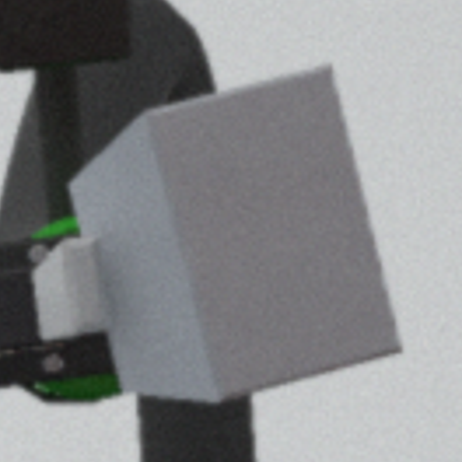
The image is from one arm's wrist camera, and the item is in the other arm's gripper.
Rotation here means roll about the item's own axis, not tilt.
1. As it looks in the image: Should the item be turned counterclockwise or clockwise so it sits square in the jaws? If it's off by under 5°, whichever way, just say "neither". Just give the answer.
clockwise

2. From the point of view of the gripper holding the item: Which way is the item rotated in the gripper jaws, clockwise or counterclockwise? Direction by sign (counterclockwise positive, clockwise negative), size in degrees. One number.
-7
